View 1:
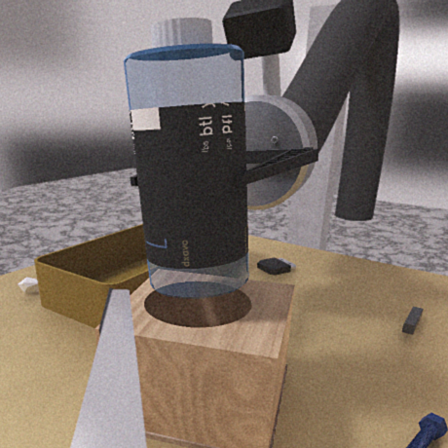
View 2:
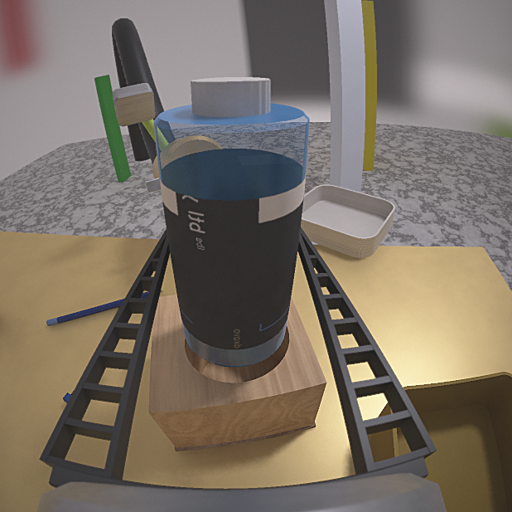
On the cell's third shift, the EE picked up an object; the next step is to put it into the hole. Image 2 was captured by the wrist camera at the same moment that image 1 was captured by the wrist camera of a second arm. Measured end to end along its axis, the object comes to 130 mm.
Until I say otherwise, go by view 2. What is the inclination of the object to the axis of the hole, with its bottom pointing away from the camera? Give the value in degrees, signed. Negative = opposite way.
0
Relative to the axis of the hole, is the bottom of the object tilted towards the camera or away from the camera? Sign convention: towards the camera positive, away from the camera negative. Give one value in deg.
0
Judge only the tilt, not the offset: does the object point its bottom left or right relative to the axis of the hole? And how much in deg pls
Left, 5°
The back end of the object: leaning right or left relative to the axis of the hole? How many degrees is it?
Right, 5°
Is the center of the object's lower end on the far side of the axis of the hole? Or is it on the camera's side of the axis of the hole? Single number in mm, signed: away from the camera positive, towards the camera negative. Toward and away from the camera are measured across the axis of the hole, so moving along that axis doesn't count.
-2.1
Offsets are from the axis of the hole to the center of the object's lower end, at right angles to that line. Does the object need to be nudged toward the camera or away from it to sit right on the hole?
Away from it
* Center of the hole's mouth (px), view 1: (197, 301)
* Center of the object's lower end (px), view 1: (199, 280)
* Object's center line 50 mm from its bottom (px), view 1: (193, 195)
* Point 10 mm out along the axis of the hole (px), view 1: (198, 286)
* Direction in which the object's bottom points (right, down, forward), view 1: [0.07, 0.92, 0.39]
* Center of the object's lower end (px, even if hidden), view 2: (234, 327)
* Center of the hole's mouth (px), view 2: (236, 337)
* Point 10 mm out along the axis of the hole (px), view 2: (235, 327)
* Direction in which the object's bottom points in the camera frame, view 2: [0.03, 0.86, 0.51]
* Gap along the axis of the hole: 12.8 mm
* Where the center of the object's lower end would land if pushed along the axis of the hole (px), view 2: (236, 340)
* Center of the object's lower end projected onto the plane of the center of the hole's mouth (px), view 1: (199, 300)
